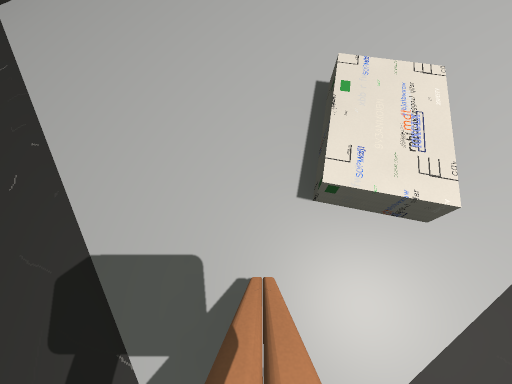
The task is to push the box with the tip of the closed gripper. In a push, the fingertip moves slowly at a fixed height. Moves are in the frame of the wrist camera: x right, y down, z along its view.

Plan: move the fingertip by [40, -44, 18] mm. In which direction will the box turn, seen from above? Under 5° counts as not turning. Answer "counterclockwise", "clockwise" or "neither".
neither

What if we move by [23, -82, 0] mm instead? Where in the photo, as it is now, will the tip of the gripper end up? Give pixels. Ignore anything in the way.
[324, 60]

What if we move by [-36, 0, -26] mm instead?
[127, 319]

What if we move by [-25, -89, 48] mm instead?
[216, 93]

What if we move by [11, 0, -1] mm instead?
[292, 283]
